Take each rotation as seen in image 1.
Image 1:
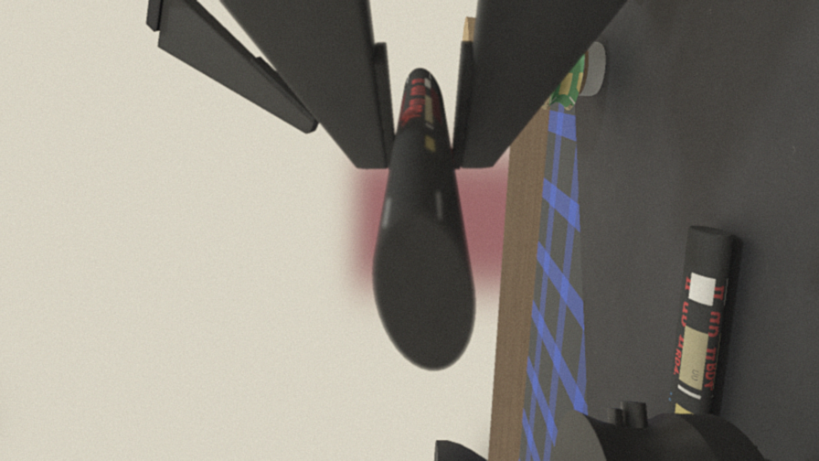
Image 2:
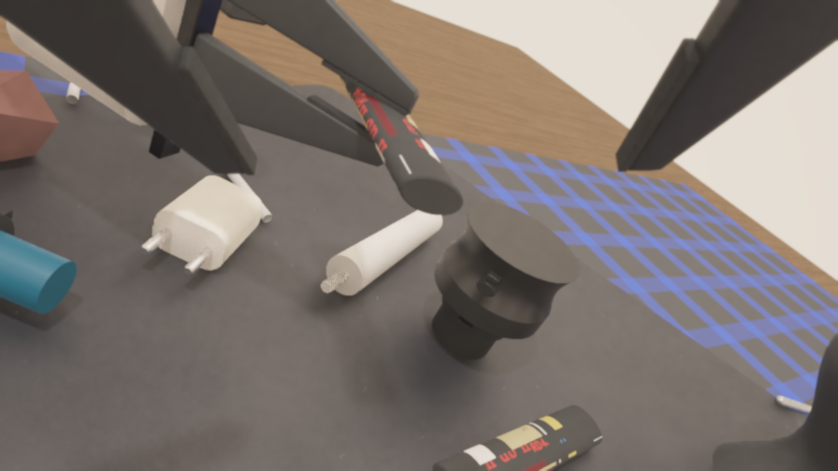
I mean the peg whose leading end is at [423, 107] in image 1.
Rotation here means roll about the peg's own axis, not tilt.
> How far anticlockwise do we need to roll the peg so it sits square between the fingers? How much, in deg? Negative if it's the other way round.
-8
